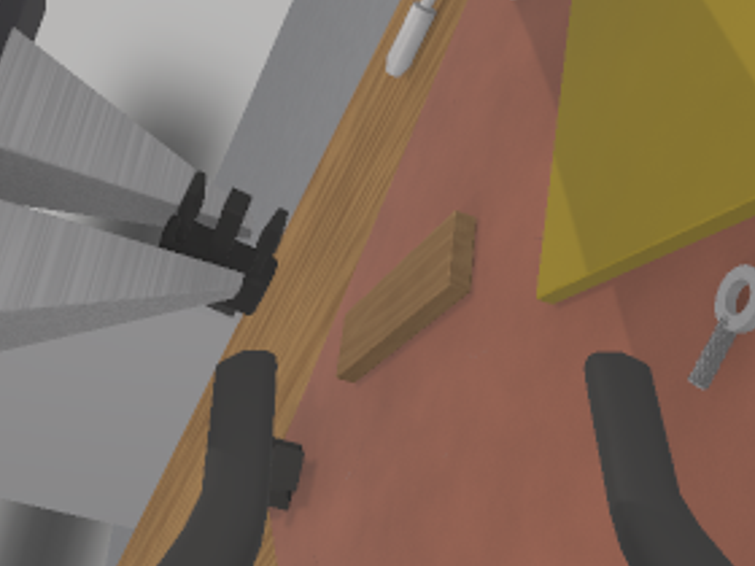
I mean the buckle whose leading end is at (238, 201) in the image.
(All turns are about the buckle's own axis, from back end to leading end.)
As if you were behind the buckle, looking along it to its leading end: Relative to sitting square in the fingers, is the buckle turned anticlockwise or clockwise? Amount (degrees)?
anticlockwise, 12°
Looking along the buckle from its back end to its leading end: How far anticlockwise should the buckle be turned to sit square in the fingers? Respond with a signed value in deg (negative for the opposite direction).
-12
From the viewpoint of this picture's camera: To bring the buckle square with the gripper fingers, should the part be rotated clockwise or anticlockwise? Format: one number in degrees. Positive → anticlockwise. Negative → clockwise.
12
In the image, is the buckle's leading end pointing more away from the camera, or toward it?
toward
